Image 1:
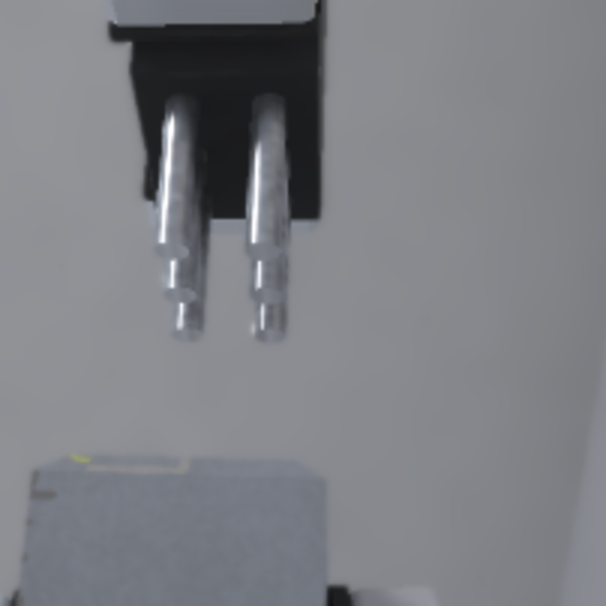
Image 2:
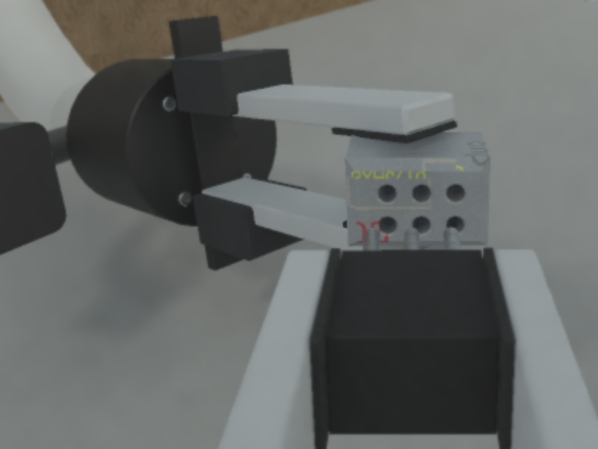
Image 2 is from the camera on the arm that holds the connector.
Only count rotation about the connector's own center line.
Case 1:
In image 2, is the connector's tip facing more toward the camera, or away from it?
away
